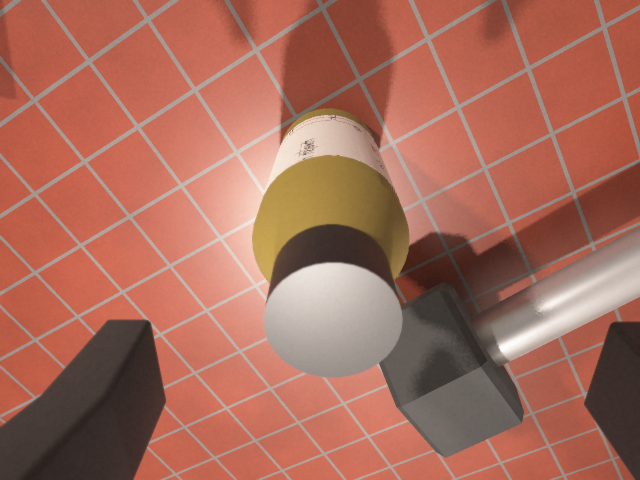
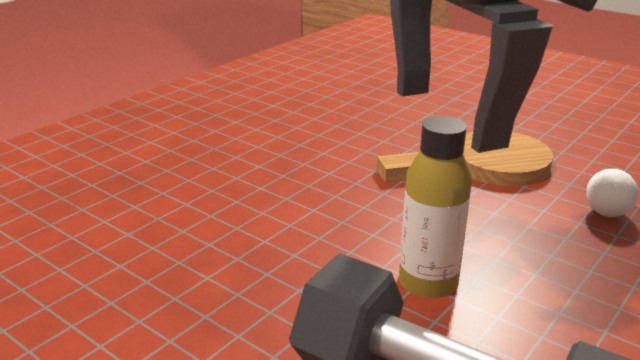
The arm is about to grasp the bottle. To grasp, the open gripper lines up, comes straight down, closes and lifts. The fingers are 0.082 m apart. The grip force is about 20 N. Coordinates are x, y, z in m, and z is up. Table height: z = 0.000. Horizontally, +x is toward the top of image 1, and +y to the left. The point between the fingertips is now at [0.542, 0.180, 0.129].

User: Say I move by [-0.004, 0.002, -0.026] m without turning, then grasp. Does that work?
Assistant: Yes.
